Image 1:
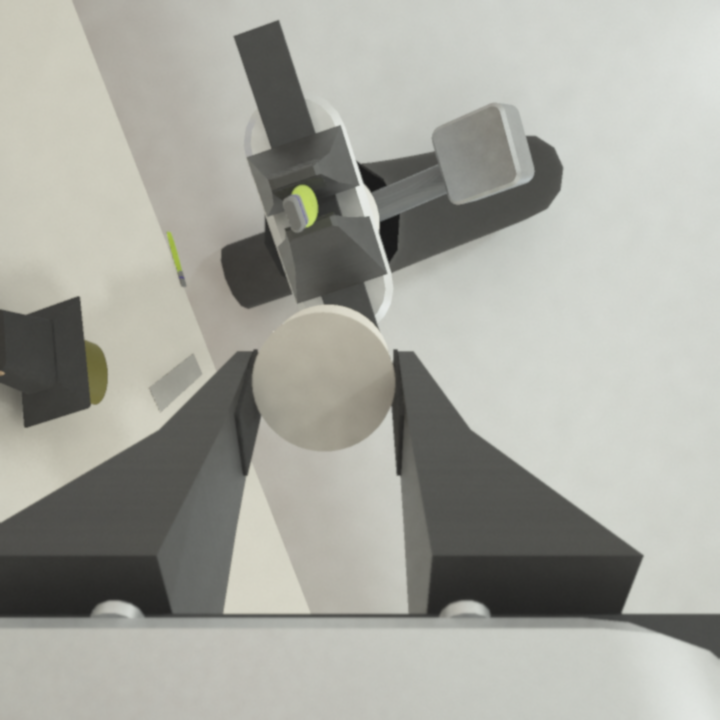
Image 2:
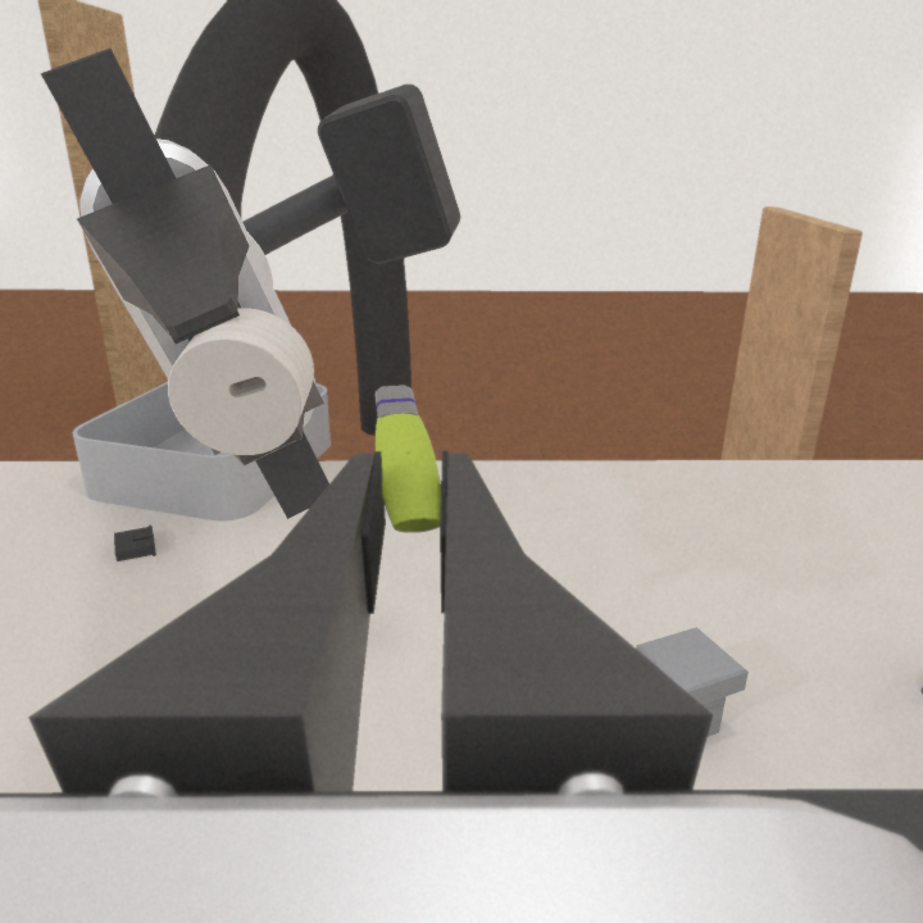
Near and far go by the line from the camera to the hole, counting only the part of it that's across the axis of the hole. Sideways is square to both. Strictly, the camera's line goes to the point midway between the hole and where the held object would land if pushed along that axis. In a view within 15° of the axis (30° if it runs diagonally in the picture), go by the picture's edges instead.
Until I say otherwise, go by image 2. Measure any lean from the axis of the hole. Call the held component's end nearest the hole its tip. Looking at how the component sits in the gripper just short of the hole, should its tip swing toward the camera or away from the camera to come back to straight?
Its tip should swing 6° toward the camera.

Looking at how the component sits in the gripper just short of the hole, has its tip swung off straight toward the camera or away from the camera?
Its tip has swung 6° away from the camera.

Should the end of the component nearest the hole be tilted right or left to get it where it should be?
right

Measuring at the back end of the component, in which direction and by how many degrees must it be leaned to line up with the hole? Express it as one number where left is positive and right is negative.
+7°

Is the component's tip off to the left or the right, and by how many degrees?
The left, 7°

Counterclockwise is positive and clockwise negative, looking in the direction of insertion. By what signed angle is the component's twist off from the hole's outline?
-18°

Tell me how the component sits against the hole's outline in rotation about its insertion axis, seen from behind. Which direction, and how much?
Clockwise, 18 degrees

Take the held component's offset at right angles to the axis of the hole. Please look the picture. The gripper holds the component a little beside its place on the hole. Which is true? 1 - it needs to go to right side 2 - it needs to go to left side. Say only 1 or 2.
2

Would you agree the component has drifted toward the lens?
Yes
